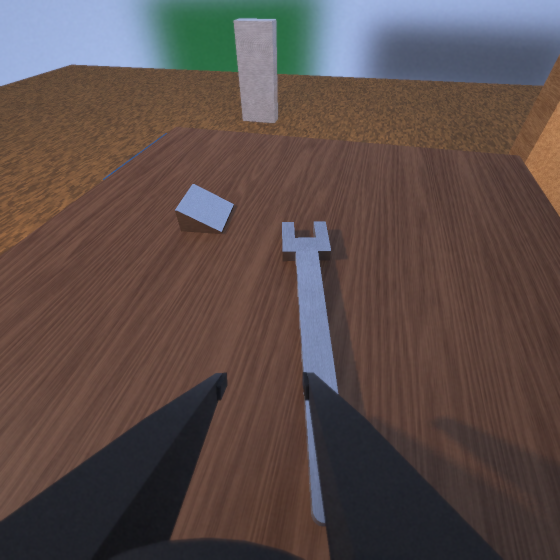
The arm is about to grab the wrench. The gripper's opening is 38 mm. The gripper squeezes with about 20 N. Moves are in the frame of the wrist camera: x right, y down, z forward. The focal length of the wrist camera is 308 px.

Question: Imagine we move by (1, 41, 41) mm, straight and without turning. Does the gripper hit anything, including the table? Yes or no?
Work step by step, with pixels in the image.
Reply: Path of the gripper's tip: (264, 378) to (269, 421)
Height above the table: 58 mm to 0 mm
After 45 mm, a finger hits the wrench at (306, 417).
Answer: Yes
